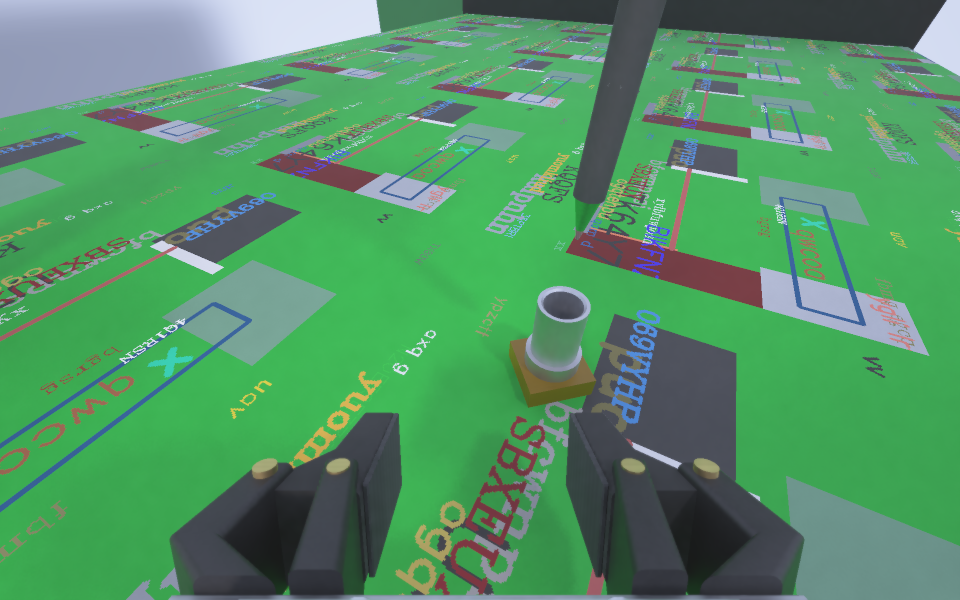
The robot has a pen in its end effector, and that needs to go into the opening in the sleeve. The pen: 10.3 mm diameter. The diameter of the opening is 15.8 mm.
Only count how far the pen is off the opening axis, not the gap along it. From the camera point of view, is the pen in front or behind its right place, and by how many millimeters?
Behind, 5.1 mm
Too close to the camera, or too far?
Too far.
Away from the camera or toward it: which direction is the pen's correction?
Toward the camera.
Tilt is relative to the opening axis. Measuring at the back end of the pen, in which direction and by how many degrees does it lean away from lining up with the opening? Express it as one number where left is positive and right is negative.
-2.3°
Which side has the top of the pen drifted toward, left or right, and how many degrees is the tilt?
Right, 2.3°
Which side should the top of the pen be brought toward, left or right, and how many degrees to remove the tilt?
Left, 2.3°
